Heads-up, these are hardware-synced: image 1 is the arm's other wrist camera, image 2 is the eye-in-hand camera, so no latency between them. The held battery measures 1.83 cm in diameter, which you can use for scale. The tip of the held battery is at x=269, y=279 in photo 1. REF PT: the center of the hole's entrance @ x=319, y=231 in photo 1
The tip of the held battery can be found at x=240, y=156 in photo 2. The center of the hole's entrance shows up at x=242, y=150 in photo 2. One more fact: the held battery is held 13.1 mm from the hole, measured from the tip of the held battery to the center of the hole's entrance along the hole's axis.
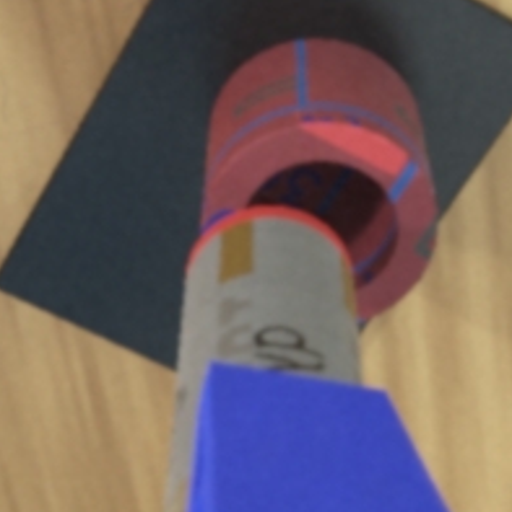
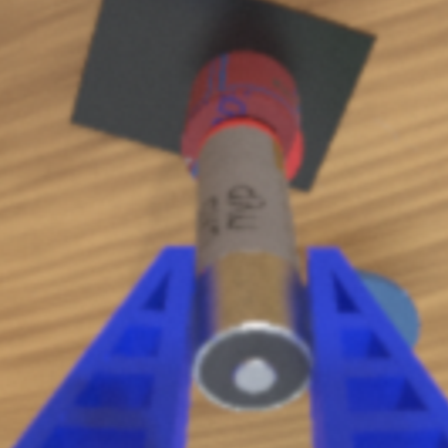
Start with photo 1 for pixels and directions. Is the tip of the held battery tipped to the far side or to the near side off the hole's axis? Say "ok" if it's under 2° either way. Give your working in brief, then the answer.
If it were straight, the held battery would be seen about 30° from end-on
It's seen about 27° from end-on
Its back end leans 30 - 27 = 3° to the near side, so its tip points to the far side
=> Far side

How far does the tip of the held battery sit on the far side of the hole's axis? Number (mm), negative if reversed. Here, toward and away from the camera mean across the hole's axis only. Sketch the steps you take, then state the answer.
Photo 1: tip at x=269, y=279, hole at x=319, y=231
Photo 2: tip at x=240, y=156, hole at x=242, y=150
Let g be the gap along the axis, d the offset away from photo 1's camera, and s the offset to the right in photo 1
s ≈ -5.8 mm
In photo 1 it looks 5.1 mm out along the axis: 0.48 g + 0.88 d + 0.03 s = 5.1
In photo 2 it looks -0.3 mm across the axis (right is positive): -0.97 d + 0.25 s = -0.3
Solving: g = 13.2 mm, d = -1.2 mm
=> -1.2

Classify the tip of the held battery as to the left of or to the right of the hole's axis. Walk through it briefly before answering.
Tip at x=269, y=279, hole at x=319, y=231
Gap along the axis ≈ 13.1 mm
Pushed straight in, it lands at x=270, y=223
Its miss has a component of 49.6 px left
Scale that way ≈ 8.49 px/mm
Offset = 49.6 / 8.49 = 5.8 mm
=> Left
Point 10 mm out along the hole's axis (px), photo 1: x=322, y=273
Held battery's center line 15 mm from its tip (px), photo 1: x=270, y=347
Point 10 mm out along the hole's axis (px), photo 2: x=241, y=172
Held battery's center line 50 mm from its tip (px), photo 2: x=250, y=307
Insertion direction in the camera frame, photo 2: [0.01, -0.48, 0.88]
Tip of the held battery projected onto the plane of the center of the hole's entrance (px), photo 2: x=241, y=128
